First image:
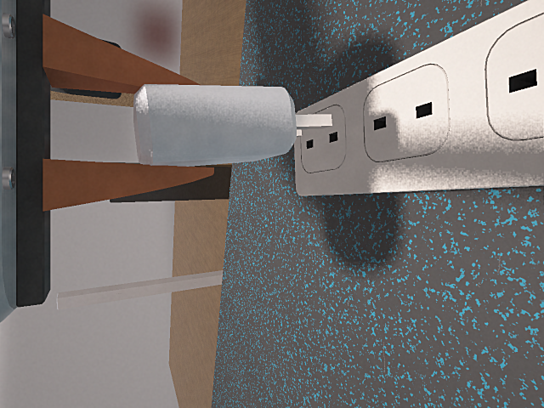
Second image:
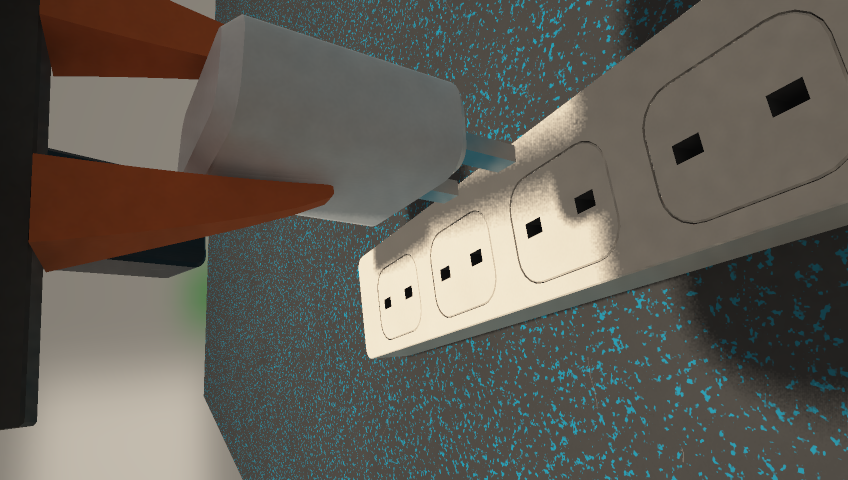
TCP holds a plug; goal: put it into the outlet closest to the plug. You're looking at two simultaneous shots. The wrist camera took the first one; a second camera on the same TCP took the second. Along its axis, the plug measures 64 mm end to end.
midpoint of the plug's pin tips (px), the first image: (312, 127)
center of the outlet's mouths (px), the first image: (400, 117)
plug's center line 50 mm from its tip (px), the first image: (181, 131)
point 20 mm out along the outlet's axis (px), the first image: (362, 113)
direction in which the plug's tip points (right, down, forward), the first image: [0.91, -0.11, 0.39]
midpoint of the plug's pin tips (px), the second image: (478, 177)
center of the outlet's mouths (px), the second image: (557, 215)
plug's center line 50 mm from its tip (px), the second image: (271, 130)
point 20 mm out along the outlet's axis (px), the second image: (501, 212)
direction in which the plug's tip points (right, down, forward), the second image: [0.85, 0.13, 0.51]
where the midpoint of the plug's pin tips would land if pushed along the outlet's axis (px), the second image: (584, 187)
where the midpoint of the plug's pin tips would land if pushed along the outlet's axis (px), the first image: (378, 132)

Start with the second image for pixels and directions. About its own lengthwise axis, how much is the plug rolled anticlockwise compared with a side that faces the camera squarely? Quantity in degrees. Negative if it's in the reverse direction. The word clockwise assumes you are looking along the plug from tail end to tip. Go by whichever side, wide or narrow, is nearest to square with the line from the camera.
+28.7

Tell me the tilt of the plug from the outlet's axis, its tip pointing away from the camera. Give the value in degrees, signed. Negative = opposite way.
+1.7

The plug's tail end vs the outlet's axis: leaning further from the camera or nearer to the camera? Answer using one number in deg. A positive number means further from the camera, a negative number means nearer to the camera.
-1.7

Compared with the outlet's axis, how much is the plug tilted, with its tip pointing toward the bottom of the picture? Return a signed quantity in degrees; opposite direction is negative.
+6.1

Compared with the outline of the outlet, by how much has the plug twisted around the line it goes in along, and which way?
Clockwise, 1.8°.

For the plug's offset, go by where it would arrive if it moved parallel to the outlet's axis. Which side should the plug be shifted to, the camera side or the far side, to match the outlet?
The far side, 9.6 mm.

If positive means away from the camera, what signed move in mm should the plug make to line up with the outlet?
+9.6 mm
